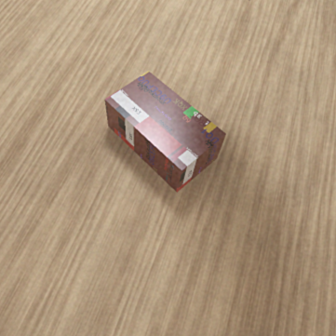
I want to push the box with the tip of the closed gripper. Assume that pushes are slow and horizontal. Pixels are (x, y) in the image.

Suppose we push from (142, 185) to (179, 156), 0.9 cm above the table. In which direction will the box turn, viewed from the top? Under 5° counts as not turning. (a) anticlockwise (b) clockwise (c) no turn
a
